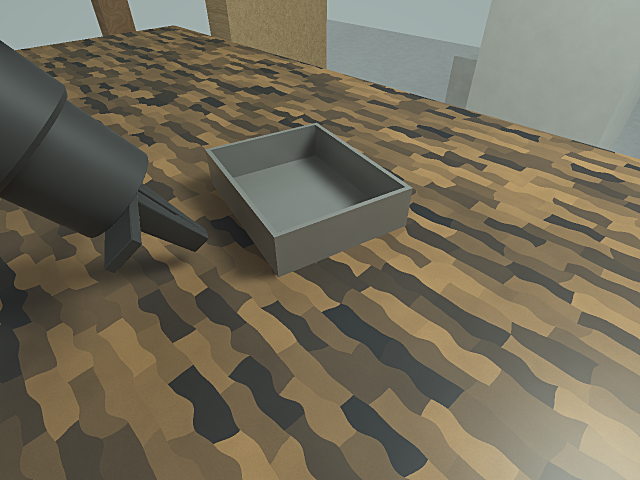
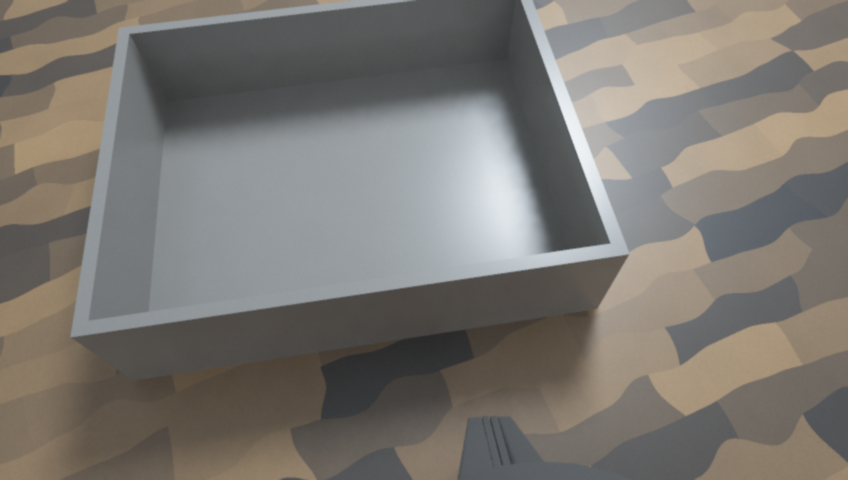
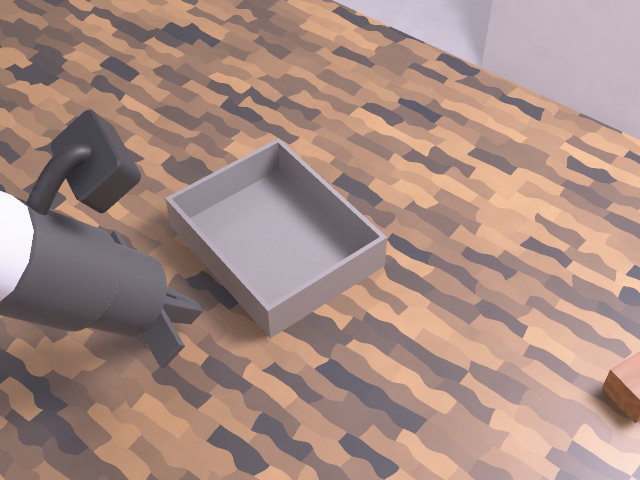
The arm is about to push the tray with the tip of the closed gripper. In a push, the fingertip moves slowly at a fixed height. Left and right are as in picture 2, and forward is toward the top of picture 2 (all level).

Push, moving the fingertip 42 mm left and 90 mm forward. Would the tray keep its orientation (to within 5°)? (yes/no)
yes

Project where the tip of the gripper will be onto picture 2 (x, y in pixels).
[351, 170]

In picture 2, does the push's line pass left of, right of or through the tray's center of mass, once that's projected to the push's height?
Through it
